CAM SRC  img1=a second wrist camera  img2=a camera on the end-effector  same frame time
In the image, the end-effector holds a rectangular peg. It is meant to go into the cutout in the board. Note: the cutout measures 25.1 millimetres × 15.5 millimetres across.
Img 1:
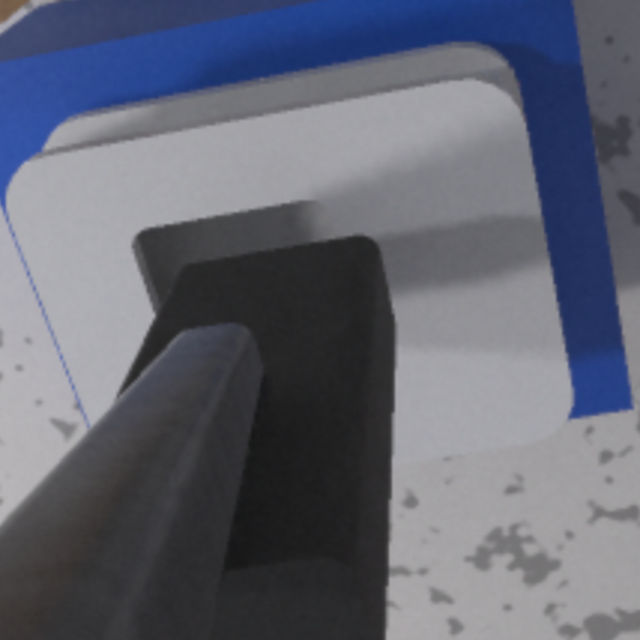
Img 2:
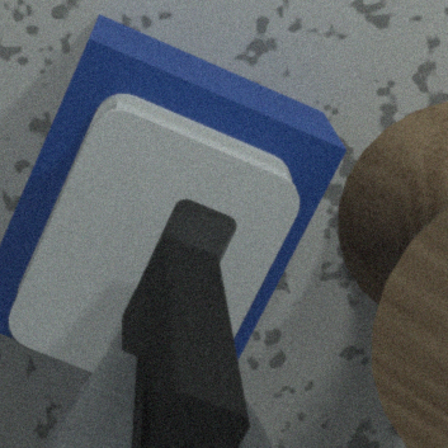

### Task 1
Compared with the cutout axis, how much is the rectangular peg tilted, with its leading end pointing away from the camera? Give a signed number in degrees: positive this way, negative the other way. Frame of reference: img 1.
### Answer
3.8

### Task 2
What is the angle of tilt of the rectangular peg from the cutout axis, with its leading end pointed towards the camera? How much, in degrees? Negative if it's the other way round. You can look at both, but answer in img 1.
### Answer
-3.8

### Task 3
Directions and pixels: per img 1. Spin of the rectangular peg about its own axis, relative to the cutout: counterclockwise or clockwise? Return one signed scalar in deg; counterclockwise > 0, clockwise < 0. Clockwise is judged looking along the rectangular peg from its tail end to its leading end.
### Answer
-1.2

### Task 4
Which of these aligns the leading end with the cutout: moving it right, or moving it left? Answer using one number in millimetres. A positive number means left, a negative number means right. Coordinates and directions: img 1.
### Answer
6.3

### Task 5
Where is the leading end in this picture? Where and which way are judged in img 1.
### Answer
(286, 306)

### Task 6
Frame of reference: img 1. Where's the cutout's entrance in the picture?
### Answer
(242, 270)

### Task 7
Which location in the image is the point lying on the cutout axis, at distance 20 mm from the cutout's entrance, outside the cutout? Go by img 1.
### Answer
(211, 355)

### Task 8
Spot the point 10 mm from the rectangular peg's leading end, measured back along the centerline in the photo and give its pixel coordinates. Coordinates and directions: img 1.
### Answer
(277, 345)

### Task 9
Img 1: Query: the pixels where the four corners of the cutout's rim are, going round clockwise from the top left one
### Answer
(126, 231), (326, 196), (355, 307), (163, 339)

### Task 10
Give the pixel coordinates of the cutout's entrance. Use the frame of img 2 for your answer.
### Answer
(188, 254)

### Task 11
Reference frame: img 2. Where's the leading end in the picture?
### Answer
(170, 289)

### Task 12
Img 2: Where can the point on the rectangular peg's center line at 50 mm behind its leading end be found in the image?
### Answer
(181, 431)

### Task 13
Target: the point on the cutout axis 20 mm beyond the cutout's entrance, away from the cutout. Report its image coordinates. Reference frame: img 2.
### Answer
(190, 292)

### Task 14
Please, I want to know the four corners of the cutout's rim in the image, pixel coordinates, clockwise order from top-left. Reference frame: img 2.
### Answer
(179, 195), (240, 220), (196, 311), (136, 286)

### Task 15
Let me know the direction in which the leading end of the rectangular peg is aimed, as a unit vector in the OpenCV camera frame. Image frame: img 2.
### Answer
[-0.05, -0.31, 0.95]

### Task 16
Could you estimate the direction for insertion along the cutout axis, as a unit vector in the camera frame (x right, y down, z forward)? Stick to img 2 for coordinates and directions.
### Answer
[-0.01, -0.26, 0.97]

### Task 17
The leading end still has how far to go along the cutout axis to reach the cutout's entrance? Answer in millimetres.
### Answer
8.2 mm

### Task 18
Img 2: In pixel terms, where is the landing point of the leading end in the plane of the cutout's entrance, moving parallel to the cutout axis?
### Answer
(170, 274)

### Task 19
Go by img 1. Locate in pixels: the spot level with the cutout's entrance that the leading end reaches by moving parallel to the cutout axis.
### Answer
(295, 273)

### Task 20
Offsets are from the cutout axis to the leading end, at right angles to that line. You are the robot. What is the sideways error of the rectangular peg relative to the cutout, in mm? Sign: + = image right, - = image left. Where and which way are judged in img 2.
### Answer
-4.3 mm

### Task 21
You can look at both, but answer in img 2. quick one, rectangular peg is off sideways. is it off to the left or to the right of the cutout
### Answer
to the left
